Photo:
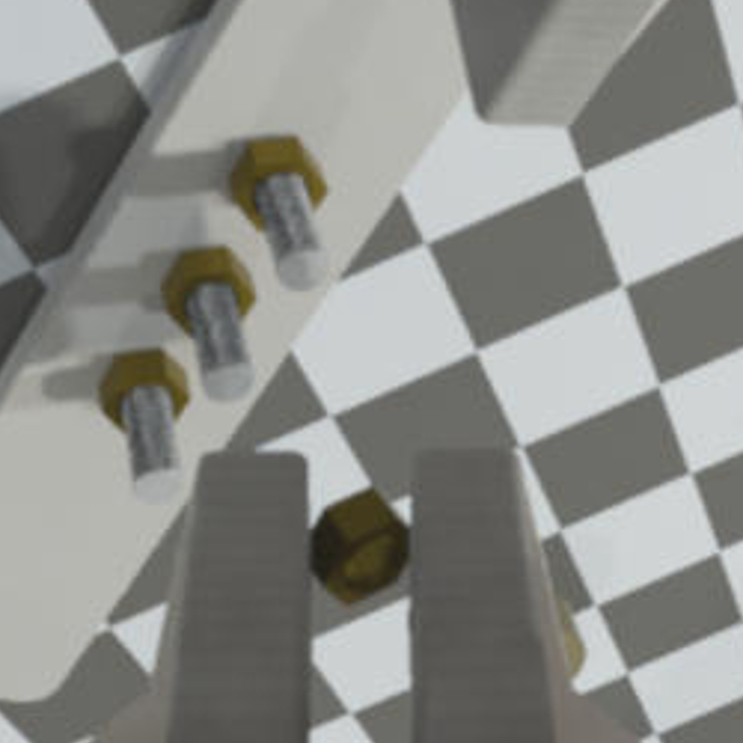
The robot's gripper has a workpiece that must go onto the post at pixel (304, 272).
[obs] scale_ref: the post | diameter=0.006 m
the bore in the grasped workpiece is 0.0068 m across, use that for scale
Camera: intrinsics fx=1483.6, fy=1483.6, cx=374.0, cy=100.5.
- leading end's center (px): (346, 526)
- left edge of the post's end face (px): (278, 279)
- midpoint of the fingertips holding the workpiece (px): (360, 542)
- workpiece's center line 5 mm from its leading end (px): (372, 562)
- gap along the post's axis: 24.3 mm
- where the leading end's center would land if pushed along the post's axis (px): (299, 357)
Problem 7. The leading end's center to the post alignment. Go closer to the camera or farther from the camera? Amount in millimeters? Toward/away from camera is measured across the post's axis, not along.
closer, 11.9 mm
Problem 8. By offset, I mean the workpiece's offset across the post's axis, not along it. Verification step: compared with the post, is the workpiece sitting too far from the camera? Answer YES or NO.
YES
